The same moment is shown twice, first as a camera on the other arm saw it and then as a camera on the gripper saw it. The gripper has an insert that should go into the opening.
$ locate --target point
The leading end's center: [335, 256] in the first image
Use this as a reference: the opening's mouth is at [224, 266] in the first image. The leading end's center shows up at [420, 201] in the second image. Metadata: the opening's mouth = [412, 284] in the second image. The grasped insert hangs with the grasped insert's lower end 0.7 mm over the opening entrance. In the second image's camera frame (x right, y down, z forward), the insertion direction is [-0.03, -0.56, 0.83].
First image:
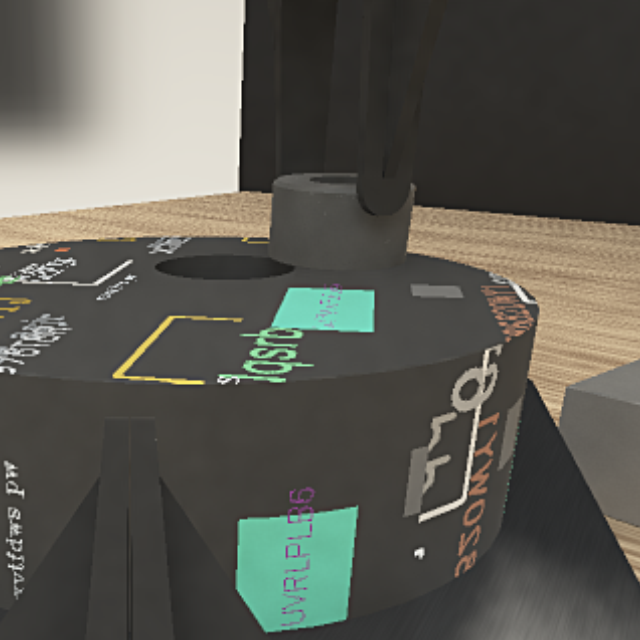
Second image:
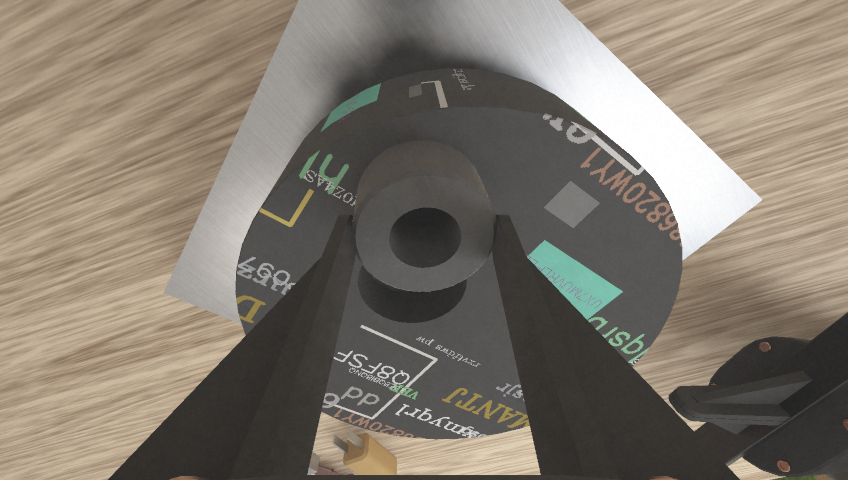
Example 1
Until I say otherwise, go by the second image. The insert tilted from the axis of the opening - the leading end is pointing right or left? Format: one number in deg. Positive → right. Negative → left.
-2
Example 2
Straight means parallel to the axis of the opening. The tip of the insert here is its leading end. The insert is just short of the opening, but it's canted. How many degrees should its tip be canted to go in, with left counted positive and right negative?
-2°
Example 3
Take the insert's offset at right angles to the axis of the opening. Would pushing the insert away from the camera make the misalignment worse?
No
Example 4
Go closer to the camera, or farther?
Farther.
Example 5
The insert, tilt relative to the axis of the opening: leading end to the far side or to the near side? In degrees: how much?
0°
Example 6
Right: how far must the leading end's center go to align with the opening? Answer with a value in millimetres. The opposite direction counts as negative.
-3
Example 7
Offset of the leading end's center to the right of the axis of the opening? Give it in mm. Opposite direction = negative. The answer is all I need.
3
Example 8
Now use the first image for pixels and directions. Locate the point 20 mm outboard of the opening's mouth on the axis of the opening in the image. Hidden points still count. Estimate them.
[227, 180]
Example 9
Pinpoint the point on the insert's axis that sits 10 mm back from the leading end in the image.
[339, 215]
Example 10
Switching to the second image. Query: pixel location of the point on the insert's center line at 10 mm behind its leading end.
[422, 220]
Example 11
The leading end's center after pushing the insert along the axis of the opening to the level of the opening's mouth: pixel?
[420, 199]
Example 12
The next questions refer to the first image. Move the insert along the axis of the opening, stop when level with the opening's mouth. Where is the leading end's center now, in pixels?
[335, 259]
